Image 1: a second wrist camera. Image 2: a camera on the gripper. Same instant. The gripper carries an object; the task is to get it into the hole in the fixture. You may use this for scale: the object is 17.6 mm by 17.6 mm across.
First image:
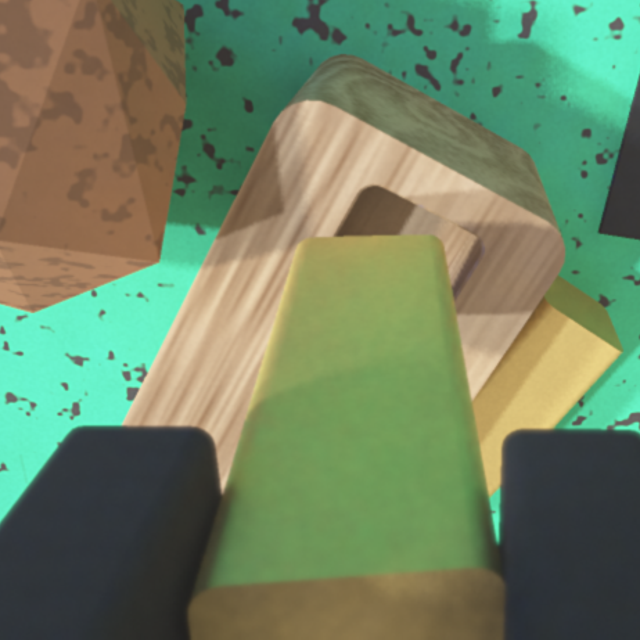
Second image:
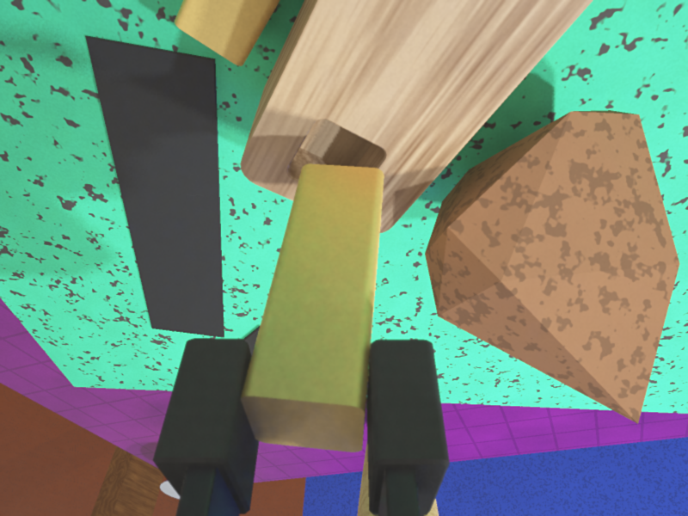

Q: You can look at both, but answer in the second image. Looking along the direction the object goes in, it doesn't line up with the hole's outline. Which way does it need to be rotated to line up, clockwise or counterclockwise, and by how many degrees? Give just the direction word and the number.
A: clockwise 29
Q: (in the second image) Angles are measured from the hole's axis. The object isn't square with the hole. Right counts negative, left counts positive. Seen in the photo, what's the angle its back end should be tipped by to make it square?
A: -4°
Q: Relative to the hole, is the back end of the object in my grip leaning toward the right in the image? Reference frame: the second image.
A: No
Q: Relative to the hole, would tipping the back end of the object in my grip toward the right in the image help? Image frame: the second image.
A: Yes
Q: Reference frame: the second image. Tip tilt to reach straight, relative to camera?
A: 2° away from the camera.
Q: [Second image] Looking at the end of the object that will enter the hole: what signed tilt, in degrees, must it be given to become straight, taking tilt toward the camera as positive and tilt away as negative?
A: -2°
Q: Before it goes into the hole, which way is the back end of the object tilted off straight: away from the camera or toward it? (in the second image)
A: The back end is tilted 2° away from the camera.
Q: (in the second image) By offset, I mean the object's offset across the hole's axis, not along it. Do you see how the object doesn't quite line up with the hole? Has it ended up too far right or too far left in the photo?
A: It's ended up too far right.
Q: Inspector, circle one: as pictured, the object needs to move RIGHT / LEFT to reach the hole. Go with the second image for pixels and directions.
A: Left
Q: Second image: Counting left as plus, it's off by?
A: -2.3 mm
